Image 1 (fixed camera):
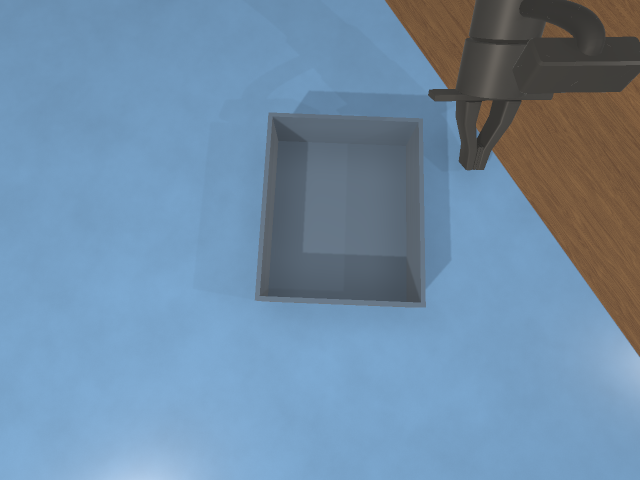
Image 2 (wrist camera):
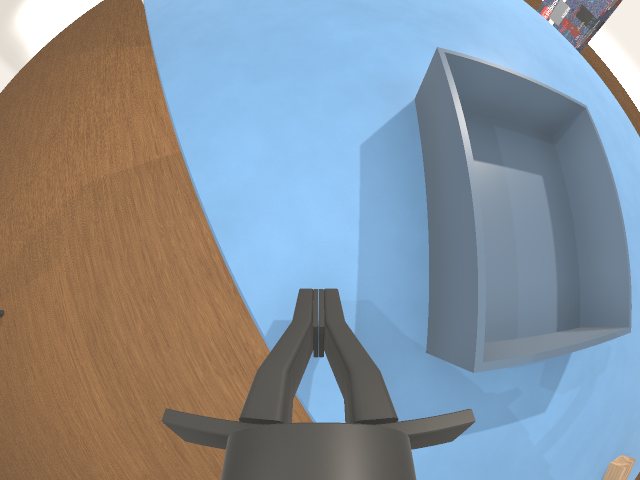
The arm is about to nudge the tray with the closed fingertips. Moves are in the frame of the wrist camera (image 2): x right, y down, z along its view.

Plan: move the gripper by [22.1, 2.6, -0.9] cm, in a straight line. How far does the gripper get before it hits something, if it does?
About 4.0 cm

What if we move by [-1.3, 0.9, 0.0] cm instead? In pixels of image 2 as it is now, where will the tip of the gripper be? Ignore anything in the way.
[293, 322]
